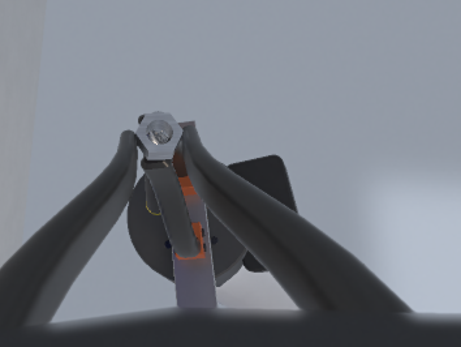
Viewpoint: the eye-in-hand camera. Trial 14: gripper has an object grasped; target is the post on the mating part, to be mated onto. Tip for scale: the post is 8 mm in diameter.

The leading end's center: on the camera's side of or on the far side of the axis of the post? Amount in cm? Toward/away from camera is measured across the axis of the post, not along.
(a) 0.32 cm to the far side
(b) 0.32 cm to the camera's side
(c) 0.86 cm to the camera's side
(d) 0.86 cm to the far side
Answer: c
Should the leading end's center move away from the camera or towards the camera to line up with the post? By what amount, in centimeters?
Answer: Away, 0.86 cm
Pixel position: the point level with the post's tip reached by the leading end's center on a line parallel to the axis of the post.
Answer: (157, 145)
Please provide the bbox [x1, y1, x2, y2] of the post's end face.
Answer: [147, 110, 169, 131]
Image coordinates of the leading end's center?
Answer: (157, 141)
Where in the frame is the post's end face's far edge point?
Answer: (158, 110)
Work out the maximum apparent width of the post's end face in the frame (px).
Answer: 23 px
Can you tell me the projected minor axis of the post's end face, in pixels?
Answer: 21 px
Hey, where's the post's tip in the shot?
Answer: (158, 121)
